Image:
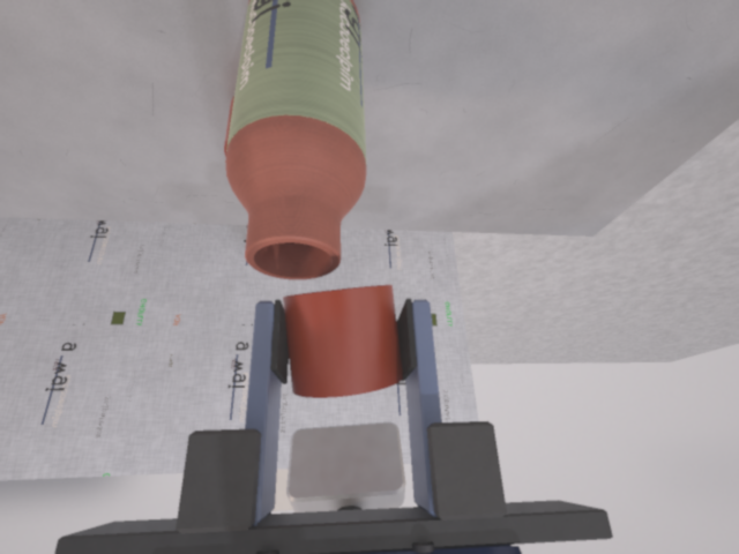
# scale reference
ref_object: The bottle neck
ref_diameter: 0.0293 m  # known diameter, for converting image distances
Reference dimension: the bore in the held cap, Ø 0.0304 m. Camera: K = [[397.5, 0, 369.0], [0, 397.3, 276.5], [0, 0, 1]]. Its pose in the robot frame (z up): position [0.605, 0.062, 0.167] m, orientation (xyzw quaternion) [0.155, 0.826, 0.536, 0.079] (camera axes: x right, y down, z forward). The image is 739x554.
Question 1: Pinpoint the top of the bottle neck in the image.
[293, 261]
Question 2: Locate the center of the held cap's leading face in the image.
[338, 290]
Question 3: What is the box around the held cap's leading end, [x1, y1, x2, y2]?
[283, 284, 391, 296]
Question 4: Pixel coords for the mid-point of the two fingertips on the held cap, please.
[343, 311]
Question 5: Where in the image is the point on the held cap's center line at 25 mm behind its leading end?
[347, 371]
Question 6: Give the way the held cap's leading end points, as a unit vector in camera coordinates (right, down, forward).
[-0.11, -0.99, 0.05]
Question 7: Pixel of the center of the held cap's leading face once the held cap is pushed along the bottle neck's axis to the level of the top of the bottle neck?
[338, 266]
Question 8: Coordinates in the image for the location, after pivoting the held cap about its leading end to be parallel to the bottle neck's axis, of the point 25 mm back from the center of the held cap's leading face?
[338, 371]
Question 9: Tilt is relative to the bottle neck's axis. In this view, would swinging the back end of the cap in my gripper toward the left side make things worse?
No
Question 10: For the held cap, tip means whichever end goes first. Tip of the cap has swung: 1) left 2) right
1
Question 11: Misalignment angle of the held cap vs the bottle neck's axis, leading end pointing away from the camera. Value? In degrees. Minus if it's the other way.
-21
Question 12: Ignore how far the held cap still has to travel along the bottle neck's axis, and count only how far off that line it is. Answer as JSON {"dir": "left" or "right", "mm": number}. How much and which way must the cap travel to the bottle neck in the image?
{"dir": "left", "mm": 13.9}
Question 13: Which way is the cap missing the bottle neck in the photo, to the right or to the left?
It's missing it to the right.
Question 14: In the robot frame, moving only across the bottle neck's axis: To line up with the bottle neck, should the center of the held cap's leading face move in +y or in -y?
-y
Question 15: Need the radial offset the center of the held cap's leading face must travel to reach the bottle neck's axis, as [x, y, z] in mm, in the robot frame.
[11.3, -8.5, 0.0]
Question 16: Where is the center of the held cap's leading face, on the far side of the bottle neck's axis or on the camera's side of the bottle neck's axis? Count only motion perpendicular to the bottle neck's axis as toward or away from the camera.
Far side
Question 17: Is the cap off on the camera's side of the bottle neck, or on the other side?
the other side
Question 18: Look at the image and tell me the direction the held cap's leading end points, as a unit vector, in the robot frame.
[-0.05, -0.37, -0.93]
